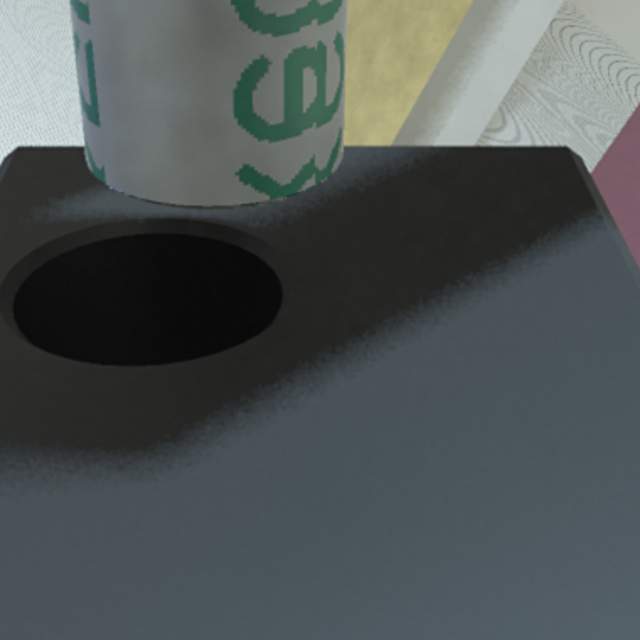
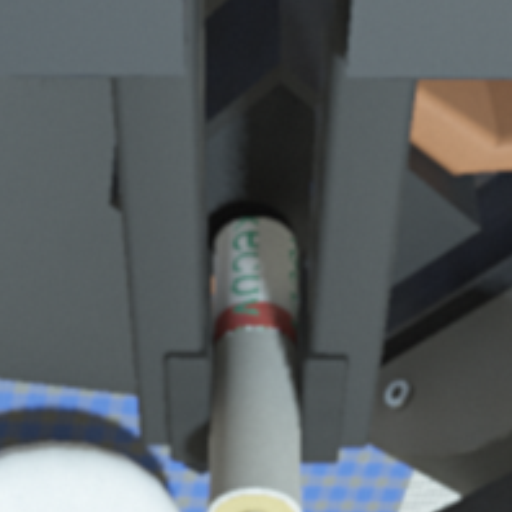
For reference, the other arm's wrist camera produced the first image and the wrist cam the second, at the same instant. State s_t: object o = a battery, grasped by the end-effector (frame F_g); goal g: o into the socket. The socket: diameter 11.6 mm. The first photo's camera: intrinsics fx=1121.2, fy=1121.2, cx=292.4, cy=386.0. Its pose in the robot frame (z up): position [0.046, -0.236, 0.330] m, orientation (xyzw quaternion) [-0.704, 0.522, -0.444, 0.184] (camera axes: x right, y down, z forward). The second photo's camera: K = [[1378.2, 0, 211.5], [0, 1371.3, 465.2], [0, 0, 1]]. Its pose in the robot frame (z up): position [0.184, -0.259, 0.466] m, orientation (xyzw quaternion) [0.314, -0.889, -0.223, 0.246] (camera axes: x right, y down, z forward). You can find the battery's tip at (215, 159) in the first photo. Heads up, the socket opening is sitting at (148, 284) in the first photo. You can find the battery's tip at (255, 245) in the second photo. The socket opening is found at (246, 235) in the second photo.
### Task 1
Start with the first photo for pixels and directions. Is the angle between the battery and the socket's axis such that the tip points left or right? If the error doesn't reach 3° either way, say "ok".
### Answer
ok
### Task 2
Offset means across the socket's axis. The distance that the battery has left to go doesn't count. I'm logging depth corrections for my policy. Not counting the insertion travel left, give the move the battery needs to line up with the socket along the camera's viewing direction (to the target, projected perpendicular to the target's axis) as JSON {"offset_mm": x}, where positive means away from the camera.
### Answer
{"offset_mm": -1.0}
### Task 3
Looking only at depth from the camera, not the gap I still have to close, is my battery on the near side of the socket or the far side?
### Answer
It's on the far side.
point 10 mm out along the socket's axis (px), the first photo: (128, 53)
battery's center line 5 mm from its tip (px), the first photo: (211, 38)
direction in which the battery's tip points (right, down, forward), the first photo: [0.00, 0.82, 0.57]
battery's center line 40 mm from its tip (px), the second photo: (254, 490)
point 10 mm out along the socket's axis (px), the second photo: (246, 288)
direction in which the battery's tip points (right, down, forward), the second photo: [0.02, -0.80, 0.60]
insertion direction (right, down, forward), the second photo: [0.02, -0.80, 0.60]
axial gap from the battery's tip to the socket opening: 5.2 mm
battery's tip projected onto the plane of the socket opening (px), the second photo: (255, 218)
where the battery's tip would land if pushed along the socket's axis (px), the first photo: (220, 269)
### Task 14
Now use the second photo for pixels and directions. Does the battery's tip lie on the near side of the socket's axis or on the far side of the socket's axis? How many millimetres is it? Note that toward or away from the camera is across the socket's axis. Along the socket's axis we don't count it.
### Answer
near side, 3.1 mm
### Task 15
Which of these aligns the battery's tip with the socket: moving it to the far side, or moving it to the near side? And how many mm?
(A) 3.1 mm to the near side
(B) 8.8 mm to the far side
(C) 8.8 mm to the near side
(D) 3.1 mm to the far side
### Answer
D
